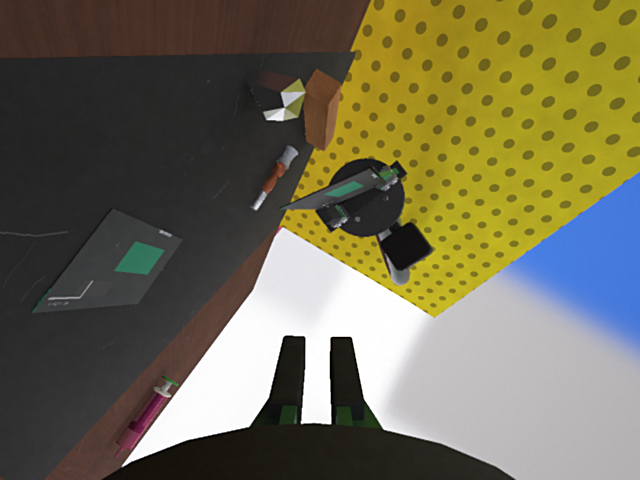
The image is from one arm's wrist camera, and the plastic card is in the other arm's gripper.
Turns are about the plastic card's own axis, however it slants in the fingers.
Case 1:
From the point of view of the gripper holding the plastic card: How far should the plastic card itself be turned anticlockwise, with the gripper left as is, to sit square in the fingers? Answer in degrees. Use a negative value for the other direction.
-16
